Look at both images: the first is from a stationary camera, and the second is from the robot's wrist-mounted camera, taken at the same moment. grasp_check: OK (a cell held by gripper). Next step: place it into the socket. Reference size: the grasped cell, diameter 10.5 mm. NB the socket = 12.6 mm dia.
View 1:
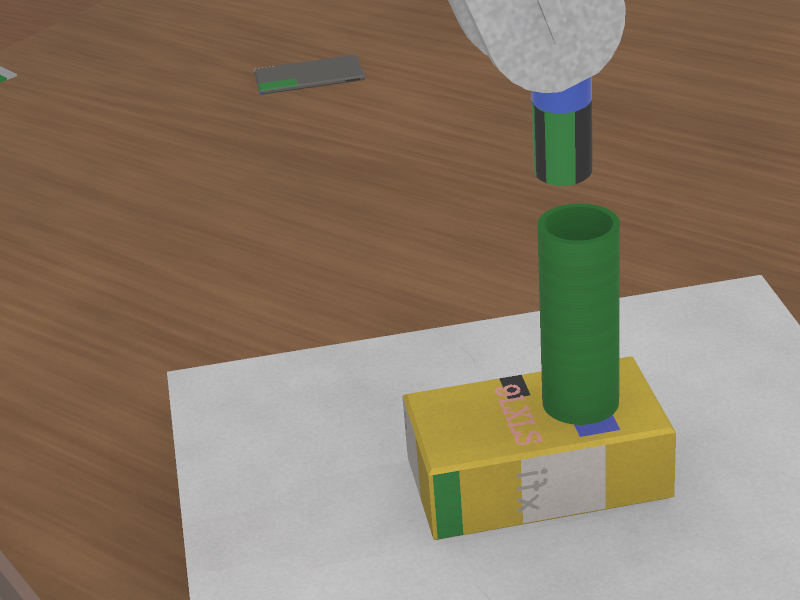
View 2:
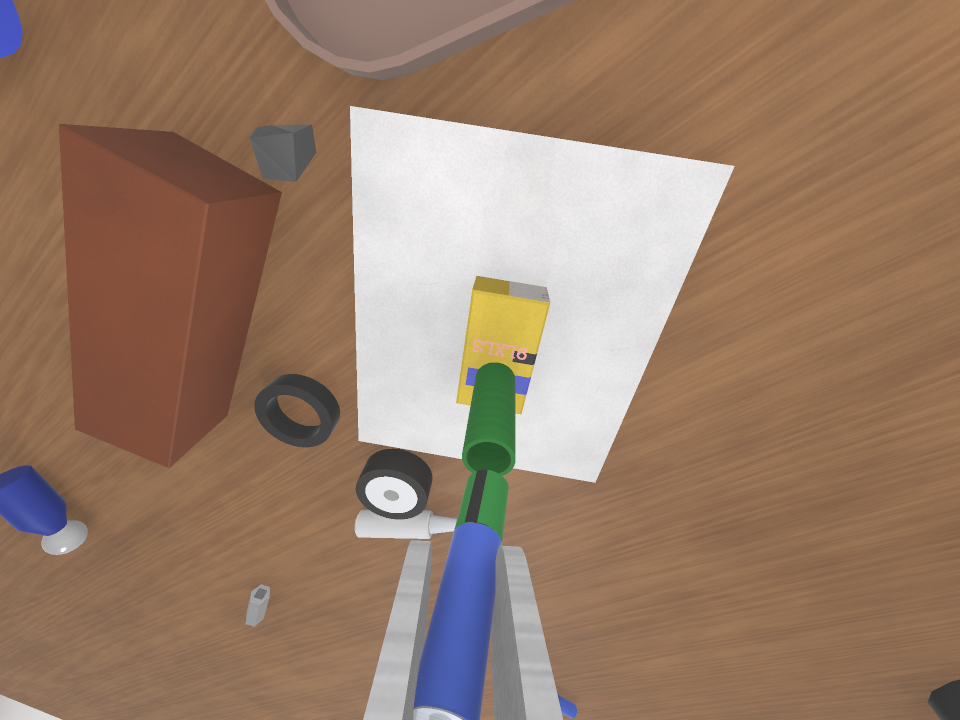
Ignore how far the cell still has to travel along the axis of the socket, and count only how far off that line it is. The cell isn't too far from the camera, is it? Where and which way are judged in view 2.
No, it isn't.
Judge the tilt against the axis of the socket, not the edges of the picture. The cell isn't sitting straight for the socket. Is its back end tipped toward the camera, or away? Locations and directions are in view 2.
Toward
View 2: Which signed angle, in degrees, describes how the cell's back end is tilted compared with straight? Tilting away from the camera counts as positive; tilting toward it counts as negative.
-2°
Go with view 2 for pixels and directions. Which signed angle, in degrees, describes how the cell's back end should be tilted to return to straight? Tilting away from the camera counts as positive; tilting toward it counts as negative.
+2°
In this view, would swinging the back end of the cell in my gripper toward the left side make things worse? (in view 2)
Yes
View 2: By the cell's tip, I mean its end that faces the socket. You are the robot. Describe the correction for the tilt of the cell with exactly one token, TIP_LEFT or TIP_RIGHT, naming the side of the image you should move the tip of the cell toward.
TIP_LEFT
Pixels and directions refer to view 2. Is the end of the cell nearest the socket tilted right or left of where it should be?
right
